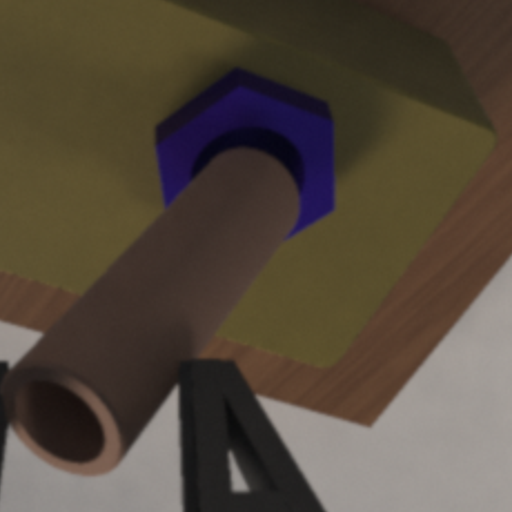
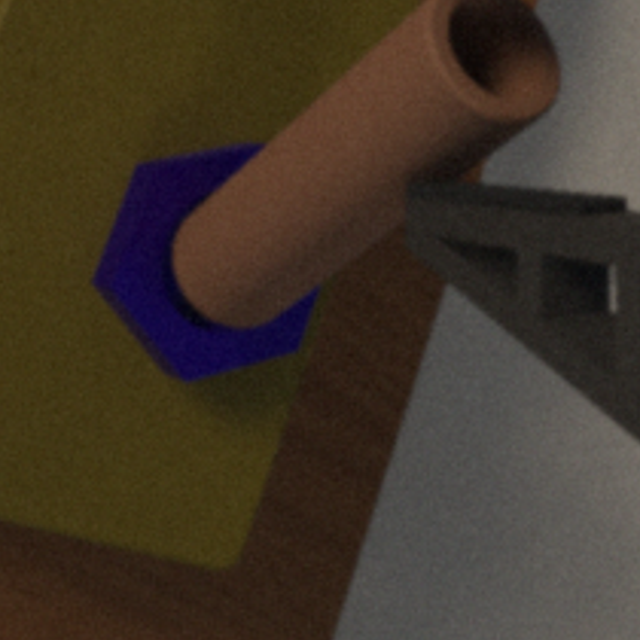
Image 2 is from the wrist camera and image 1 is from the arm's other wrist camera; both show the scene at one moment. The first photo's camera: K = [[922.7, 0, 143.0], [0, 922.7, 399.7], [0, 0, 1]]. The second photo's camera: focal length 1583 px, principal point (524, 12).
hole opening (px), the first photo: (247, 179)
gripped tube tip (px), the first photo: (249, 198)
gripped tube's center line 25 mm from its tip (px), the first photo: (180, 279)
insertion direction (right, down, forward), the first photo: [0.00, -0.70, 0.71]
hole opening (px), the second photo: (229, 260)
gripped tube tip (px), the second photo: (235, 264)
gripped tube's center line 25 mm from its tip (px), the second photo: (335, 181)
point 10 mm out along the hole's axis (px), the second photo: (265, 268)
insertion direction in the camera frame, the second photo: [-0.59, 0.04, 0.81]
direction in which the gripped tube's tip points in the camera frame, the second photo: [-0.57, 0.48, 0.67]
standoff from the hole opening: 3.8 mm
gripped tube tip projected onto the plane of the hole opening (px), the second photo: (221, 261)
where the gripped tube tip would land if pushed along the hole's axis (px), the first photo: (247, 185)
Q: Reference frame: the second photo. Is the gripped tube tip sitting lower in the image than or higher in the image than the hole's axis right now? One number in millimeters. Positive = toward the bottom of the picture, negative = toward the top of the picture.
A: 0.3
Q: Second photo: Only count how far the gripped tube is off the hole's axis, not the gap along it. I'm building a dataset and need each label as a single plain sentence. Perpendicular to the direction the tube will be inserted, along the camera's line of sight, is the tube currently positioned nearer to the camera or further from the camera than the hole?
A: It is positioned nearer to the camera.
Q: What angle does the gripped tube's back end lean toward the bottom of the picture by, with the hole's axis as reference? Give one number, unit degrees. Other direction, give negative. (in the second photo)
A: -27
